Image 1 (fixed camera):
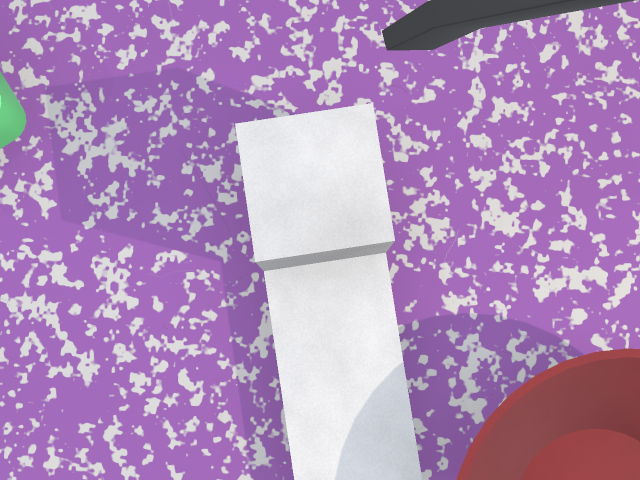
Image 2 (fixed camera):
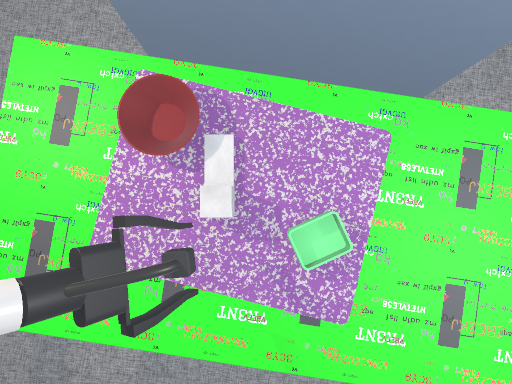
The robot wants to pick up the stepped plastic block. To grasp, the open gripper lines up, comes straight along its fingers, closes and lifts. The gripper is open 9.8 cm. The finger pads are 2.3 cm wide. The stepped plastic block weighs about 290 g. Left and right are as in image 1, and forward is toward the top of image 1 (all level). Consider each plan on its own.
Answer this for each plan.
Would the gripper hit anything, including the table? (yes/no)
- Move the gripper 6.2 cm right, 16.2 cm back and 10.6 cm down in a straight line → yes
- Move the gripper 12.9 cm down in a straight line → yes
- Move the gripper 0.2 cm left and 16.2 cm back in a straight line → no
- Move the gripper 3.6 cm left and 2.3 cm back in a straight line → no
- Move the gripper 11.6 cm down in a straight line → yes
